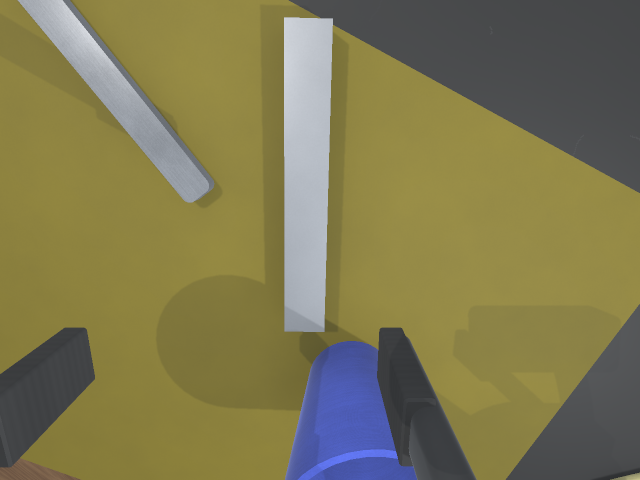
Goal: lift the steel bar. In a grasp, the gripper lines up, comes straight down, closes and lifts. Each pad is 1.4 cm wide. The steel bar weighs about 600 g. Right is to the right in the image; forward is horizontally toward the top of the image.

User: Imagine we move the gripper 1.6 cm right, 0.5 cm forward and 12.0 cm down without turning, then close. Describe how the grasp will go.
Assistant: It's held firmly, and lifts cleanly.

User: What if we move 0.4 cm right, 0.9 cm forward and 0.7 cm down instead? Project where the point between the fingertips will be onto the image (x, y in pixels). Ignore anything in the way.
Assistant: [252, 314]

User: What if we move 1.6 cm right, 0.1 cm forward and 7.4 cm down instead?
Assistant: [302, 267]
